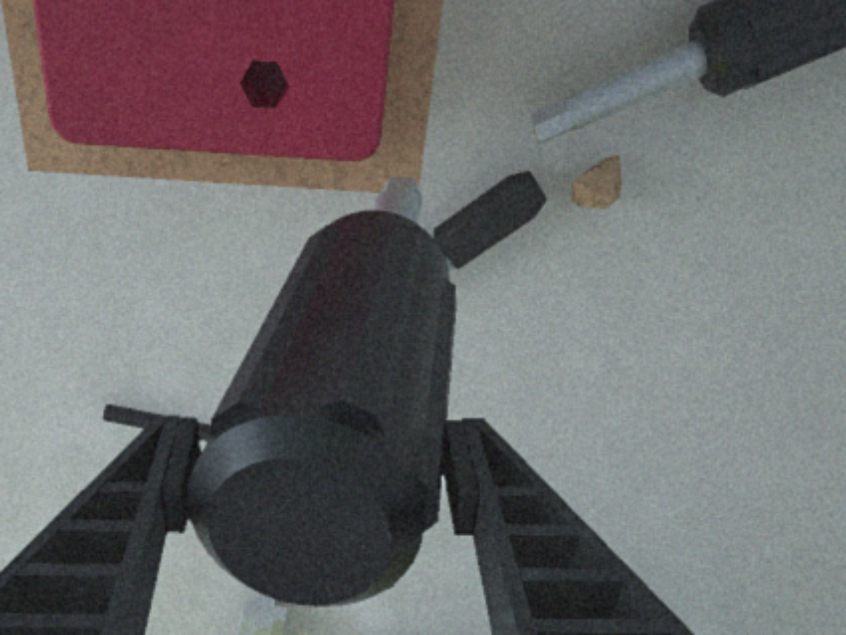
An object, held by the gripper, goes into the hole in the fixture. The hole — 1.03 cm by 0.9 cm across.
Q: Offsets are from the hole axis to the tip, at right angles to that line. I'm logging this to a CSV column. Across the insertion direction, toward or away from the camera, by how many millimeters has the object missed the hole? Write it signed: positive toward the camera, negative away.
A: -20
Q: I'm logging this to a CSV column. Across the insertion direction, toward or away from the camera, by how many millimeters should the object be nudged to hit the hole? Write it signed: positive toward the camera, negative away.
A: 20
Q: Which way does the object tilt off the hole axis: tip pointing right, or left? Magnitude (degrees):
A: Right, 8.2 deg
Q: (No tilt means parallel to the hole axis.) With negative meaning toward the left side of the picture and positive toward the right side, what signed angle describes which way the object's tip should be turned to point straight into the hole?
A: -8.2°
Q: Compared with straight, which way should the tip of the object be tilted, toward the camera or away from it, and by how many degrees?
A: Toward the camera, 2.8°
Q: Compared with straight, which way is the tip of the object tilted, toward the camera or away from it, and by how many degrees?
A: Away from the camera, 2.8°
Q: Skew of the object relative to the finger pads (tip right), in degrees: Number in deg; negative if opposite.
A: 9.4
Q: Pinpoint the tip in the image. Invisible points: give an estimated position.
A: (401, 195)
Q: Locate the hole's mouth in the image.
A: (264, 85)
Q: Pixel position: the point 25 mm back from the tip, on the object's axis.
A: (389, 234)
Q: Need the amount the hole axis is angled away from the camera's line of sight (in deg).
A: 13.9 deg
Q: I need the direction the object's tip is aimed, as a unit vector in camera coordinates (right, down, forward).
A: [0.17, -0.56, 0.81]
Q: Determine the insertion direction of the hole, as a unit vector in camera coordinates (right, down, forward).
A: [0.03, -0.61, 0.79]
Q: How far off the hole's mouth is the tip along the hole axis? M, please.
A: Hard to tell from nearly end-on: probably 0.002 to 0.022 m. A side view would help.
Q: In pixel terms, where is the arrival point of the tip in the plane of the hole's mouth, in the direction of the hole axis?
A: (400, 188)
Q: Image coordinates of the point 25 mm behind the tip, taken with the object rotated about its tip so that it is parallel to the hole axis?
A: (407, 241)
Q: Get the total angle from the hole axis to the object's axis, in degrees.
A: 8.7 deg
